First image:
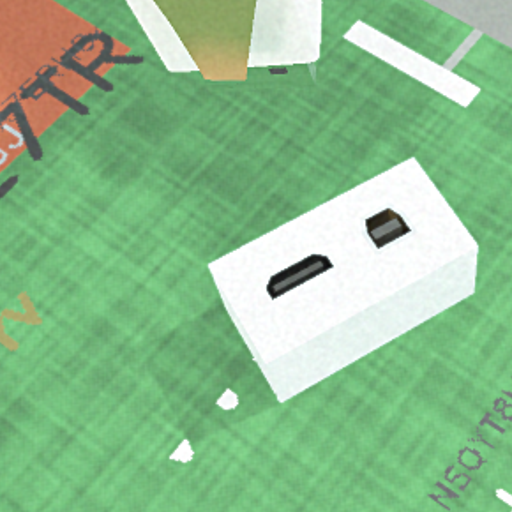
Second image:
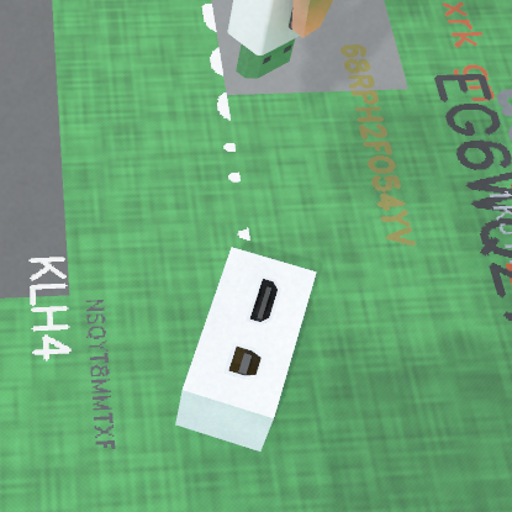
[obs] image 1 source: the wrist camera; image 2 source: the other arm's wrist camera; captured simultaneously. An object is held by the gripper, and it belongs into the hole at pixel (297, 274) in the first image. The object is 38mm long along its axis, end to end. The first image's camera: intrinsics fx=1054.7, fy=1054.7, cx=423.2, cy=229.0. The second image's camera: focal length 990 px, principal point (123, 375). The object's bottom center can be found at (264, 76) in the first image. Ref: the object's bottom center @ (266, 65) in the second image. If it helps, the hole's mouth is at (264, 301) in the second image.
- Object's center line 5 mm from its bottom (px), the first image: (254, 54)
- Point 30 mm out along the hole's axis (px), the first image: (279, 201)
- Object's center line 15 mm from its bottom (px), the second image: (280, 4)
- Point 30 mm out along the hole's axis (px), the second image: (283, 240)
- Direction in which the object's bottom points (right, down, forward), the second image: [-0.07, 0.56, 0.82]
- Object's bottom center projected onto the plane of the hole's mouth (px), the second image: (218, 281)
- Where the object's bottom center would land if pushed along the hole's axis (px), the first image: (323, 333)
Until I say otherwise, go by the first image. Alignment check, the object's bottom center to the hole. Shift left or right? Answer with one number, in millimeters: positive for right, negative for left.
-2.2
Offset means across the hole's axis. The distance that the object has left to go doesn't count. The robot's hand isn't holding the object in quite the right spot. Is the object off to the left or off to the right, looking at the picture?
It's off to the right.
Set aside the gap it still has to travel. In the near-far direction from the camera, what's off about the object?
It's too near the camera.
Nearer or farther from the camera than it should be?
nearer
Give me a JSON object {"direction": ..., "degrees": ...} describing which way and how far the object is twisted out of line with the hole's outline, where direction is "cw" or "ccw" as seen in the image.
{"direction": "cw", "degrees": 32}
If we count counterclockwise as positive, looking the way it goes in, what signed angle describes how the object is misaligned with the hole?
-32°
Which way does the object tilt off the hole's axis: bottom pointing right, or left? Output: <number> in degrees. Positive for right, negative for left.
7
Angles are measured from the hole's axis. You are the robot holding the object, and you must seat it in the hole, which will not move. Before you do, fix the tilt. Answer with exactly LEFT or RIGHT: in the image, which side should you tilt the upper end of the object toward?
RIGHT
